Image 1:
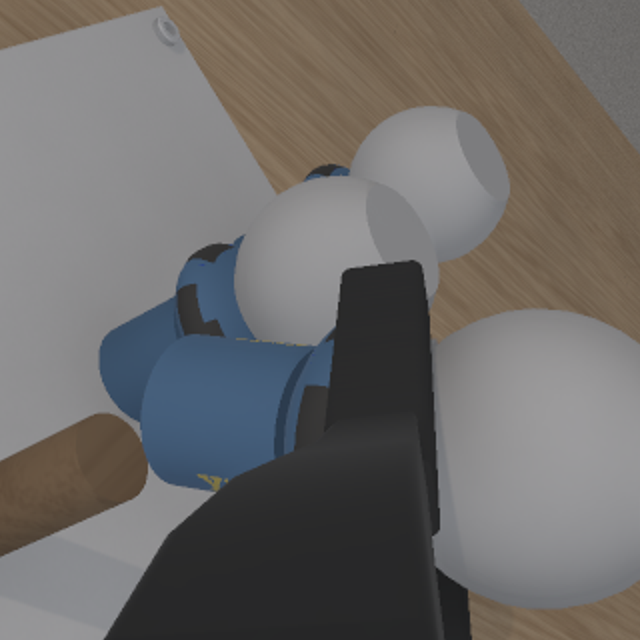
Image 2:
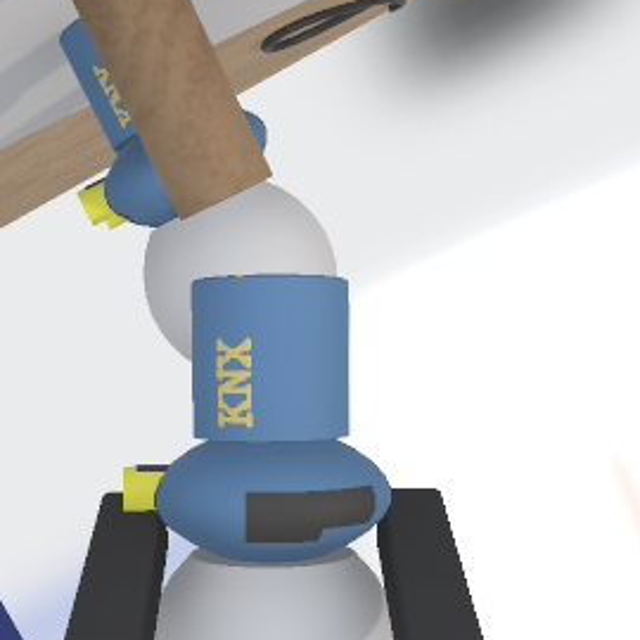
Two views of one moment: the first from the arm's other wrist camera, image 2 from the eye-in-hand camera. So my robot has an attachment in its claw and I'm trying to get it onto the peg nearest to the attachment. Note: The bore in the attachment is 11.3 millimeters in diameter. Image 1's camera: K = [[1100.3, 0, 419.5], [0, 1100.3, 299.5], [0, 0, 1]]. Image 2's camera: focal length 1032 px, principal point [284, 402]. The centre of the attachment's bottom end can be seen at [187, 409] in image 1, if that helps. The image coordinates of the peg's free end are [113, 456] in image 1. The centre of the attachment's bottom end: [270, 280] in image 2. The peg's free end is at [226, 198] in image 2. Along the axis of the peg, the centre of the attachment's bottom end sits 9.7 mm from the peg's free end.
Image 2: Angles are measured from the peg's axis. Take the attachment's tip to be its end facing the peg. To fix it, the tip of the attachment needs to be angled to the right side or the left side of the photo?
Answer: It needs to be angled to the left side.

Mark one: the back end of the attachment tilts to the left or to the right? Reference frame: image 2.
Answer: left

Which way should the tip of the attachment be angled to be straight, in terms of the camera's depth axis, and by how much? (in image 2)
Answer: Toward the camera, 10°

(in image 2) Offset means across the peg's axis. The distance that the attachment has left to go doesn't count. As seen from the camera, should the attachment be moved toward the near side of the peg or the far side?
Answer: near

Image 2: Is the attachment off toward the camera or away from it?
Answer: away

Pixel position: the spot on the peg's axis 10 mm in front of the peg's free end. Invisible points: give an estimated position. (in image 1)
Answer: [177, 426]

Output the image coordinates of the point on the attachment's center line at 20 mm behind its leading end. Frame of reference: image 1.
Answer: [346, 430]

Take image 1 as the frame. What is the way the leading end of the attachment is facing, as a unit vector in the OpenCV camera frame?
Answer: [-0.91, -0.07, 0.41]

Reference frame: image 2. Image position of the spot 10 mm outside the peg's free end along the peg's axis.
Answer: [269, 287]

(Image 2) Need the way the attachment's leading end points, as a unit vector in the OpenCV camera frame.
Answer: [-0.01, -1.00, -0.04]

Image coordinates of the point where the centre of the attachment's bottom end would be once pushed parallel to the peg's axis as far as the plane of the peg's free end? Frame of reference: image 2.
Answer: [229, 197]

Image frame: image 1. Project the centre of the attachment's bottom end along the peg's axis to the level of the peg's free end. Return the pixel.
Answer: [126, 438]
